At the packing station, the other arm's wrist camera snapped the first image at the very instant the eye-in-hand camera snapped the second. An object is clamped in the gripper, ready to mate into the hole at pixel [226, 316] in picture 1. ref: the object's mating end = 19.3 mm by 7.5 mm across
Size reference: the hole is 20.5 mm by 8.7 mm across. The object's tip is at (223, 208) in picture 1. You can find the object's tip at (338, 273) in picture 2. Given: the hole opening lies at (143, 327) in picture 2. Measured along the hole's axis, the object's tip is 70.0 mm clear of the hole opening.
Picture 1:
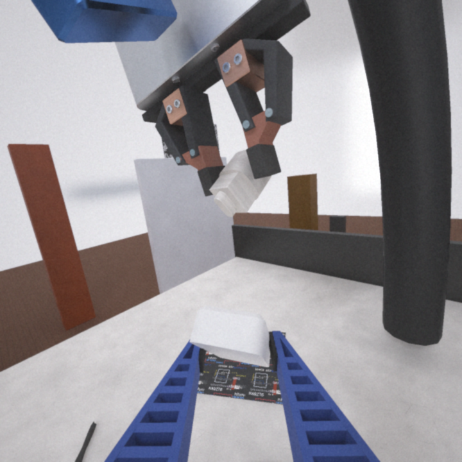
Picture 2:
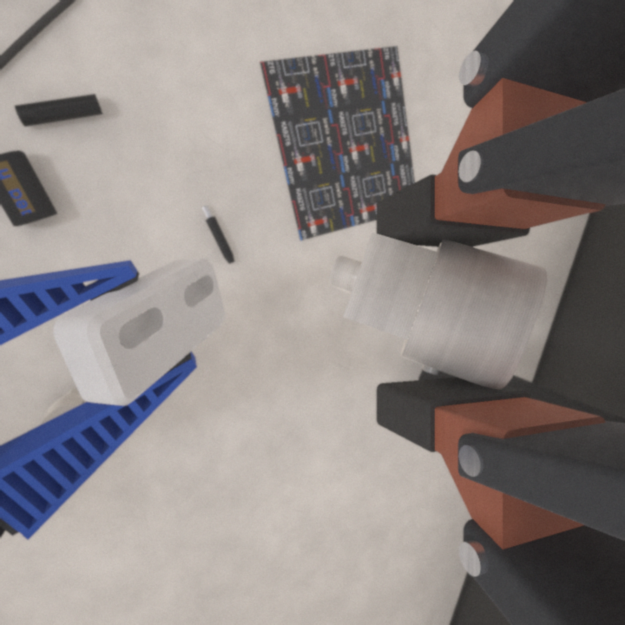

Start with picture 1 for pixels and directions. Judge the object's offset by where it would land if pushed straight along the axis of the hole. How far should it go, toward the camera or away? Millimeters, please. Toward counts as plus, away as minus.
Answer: +4.6 mm

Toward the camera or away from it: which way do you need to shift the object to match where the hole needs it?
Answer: Toward

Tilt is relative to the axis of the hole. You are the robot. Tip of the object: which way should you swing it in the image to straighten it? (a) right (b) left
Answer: a

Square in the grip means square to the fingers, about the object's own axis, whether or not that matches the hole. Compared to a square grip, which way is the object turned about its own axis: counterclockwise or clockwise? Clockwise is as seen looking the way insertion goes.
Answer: Clockwise

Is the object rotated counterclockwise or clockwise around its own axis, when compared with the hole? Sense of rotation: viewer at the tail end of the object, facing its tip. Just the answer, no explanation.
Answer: Clockwise

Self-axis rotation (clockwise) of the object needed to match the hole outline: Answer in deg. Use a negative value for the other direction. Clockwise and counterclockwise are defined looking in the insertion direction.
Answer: -28

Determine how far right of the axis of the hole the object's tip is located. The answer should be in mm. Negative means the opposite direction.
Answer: -16.2

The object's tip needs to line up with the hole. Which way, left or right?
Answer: Right

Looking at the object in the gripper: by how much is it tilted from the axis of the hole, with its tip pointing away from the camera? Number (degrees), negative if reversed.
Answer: +8

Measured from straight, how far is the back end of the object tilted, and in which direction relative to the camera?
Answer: 8°, toward the camera

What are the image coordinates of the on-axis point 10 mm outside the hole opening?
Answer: (230, 297)

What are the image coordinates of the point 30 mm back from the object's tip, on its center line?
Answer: (244, 178)

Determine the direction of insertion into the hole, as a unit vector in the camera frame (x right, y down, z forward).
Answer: [-0.19, 0.83, -0.53]

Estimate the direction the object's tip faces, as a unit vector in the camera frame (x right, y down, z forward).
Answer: [-0.50, 0.77, -0.38]

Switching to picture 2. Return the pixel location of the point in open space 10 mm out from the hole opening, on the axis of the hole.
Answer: (167, 327)

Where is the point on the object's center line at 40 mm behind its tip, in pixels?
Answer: (499, 325)

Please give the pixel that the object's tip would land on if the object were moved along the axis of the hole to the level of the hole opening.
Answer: (125, 280)

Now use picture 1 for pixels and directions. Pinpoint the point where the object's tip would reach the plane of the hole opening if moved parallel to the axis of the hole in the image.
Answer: (195, 311)

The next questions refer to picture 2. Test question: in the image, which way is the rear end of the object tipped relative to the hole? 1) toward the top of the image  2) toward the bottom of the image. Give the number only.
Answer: 2

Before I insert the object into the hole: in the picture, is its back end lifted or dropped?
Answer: Dropped
